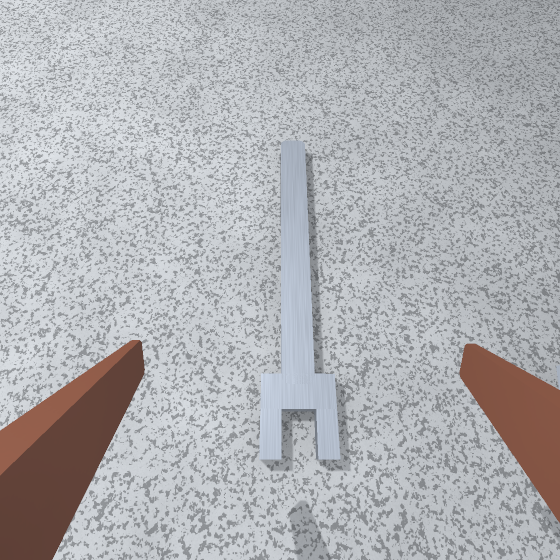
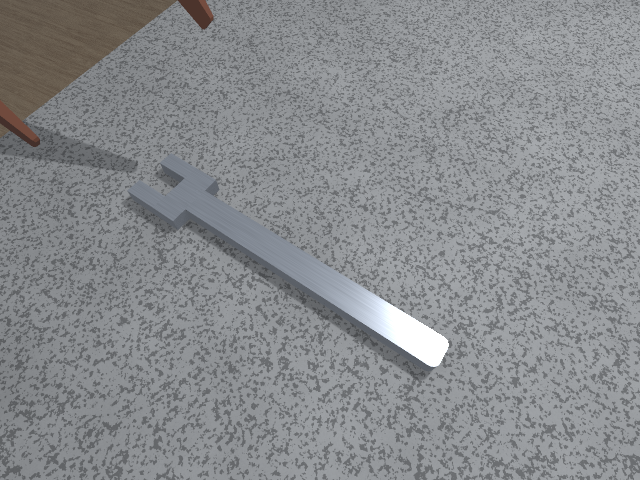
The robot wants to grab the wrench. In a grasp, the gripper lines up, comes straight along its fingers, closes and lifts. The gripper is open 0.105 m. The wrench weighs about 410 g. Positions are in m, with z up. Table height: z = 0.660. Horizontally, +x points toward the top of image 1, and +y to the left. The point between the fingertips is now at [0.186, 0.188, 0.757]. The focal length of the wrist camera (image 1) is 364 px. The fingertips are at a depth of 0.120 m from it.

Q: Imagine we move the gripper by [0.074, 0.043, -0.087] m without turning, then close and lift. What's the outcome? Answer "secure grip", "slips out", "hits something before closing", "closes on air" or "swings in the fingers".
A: hits something before closing

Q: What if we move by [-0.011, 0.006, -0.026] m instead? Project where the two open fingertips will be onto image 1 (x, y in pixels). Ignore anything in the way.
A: [145, 403] and [422, 405]

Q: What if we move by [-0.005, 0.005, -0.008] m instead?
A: [134, 376] and [442, 379]

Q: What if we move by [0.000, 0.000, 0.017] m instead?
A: [125, 340] and [488, 344]

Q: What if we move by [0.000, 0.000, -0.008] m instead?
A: [151, 362] and [450, 365]

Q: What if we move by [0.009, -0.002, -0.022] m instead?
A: [171, 348] and [436, 350]

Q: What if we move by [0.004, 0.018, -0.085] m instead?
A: [160, 391] and [354, 393]

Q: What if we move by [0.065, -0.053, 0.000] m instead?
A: [300, 201] and [554, 205]
